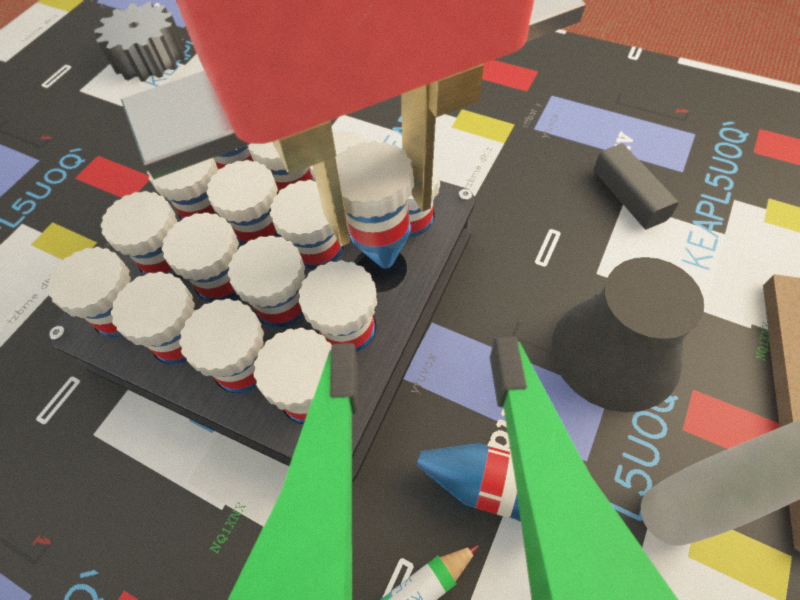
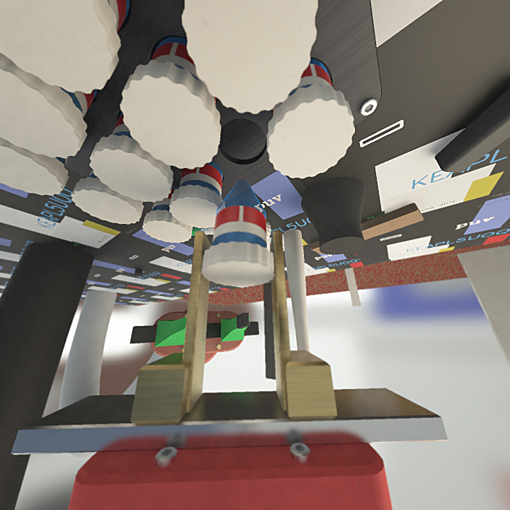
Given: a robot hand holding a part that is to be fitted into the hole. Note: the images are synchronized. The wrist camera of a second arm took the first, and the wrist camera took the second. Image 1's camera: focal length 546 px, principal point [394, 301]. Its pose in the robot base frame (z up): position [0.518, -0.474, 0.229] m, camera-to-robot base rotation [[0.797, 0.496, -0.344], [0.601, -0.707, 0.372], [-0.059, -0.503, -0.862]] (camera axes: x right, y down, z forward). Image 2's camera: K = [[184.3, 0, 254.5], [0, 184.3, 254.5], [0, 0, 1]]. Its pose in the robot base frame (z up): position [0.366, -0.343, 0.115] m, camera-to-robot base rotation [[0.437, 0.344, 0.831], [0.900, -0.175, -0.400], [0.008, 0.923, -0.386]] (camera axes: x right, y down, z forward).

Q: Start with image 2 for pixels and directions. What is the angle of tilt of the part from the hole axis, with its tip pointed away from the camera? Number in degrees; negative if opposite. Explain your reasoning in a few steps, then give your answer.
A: If it were straight, the part would be seen about 46° from end-on
It's seen about 43° from end-on
Its tail end leans 46 - 43 = 3° toward the camera, so its tip points away from the camera
=> 3

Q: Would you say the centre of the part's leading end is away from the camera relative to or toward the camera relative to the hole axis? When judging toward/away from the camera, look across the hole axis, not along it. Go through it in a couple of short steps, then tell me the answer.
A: Image 2: tip at [242, 183], hole at [242, 144]
Image 1: tip at [386, 262], hole at [379, 268]
Let g be the gap along the axis, d the offset away from image 2's camera, and s the offset to the right in image 2
s ≈ 0.7 mm
In image 2 it looks 17.6 mm out along the axis: 0.59 g + 0.8 d = 17.6
In image 1 it looks 2.0 mm out along the axis: 0.56 g - 0.8 d + 0.21 s = 2.0
Solving: g = 16.9 mm, d = 9.5 mm
=> away
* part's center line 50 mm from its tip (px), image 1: [369, 172]
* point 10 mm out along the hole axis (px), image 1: [377, 255]
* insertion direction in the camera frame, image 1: [0.06, 0.50, 0.86]
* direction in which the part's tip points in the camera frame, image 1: [0.10, 0.55, 0.83]
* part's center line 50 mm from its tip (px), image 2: [238, 273]
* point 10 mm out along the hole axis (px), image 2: [241, 158]
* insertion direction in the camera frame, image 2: [-0.01, -0.92, 0.39]
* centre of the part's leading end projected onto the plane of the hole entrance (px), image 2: [243, 160]
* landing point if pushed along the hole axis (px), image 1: [388, 284]

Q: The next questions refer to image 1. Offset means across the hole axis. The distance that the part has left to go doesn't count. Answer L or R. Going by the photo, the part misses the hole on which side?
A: R
